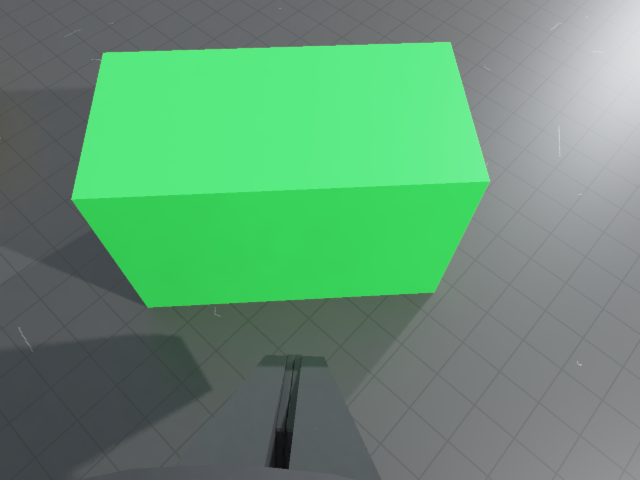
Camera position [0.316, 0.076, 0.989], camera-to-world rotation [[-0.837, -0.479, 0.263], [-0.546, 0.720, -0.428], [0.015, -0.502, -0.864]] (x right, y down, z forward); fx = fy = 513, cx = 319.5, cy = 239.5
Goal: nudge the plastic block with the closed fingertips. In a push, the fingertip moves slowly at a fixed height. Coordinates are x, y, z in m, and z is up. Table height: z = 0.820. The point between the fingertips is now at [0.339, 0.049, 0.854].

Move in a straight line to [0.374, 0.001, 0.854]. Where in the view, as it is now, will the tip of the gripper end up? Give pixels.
[290, 198]

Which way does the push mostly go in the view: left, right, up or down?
up

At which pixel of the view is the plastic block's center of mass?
[286, 185]

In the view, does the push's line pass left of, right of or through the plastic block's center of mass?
Through it

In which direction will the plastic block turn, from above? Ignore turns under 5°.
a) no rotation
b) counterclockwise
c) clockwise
a

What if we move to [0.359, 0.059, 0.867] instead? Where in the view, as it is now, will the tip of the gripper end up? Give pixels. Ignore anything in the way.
[202, 355]

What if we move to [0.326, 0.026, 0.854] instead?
[380, 337]
